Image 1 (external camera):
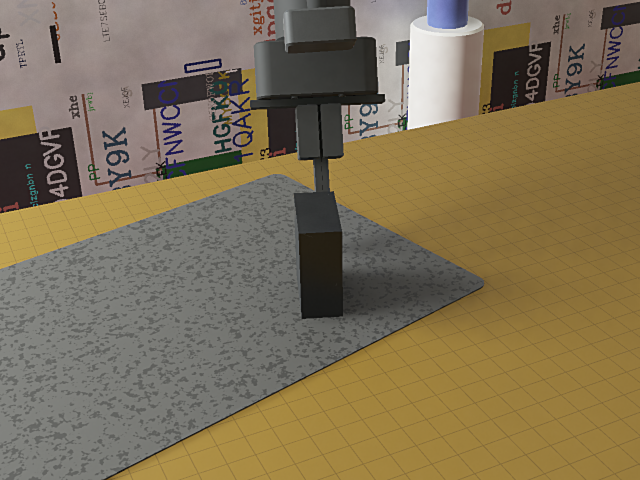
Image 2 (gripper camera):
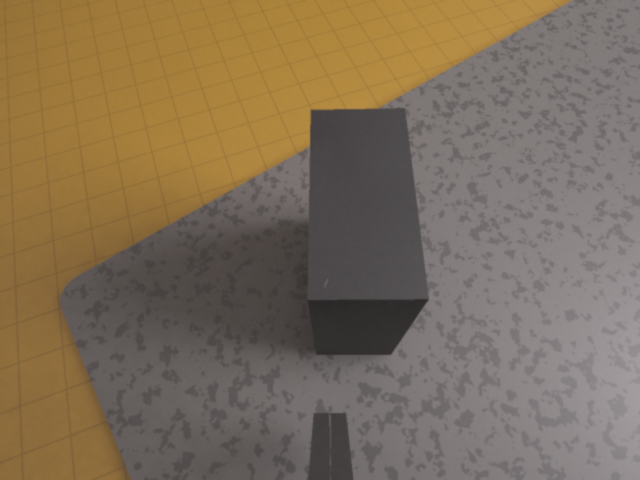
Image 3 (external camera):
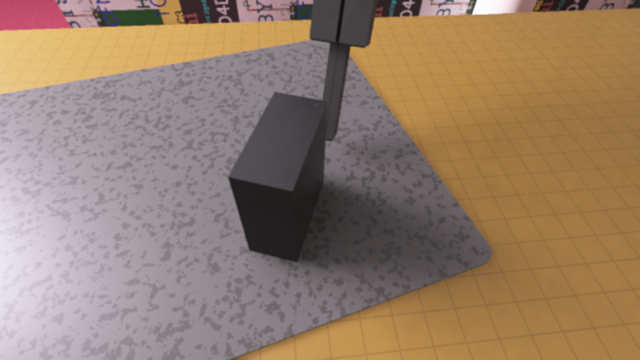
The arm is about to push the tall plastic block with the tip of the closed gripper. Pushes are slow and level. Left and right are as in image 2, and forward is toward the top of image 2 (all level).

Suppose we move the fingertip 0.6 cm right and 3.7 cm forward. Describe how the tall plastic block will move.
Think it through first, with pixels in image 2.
The push goes from (330, 437) to (346, 320).
In image 2, it goes mostly up.
The center of mass is at (355, 246). Projected to the push's height, it's at (352, 269).
The push's line passes through the center of mass.
Pushing up, through the center of mass, slides it with almost no turn.
Answer: It slides along with almost no turn.

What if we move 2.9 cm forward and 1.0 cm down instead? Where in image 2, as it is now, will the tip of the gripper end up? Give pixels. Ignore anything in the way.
(329, 349)
